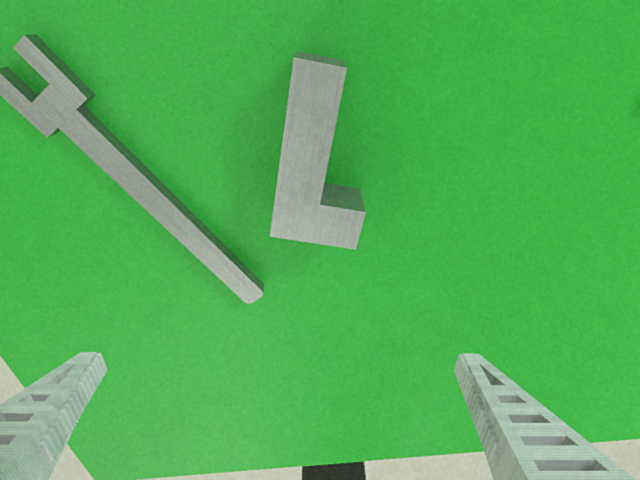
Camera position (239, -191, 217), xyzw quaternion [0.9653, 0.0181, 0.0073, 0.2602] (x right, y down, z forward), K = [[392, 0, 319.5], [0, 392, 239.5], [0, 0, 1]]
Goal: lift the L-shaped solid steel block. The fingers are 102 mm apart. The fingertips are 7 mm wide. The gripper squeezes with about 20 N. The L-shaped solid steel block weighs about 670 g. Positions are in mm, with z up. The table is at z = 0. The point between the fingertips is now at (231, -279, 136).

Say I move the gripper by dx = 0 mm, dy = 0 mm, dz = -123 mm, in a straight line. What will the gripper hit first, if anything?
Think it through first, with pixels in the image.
Path of the gripper's tip: (281, 361) to (298, 193)
Height above the table: 136 mm to 13 mm
Nothing is in the way.
Answer: Nothing
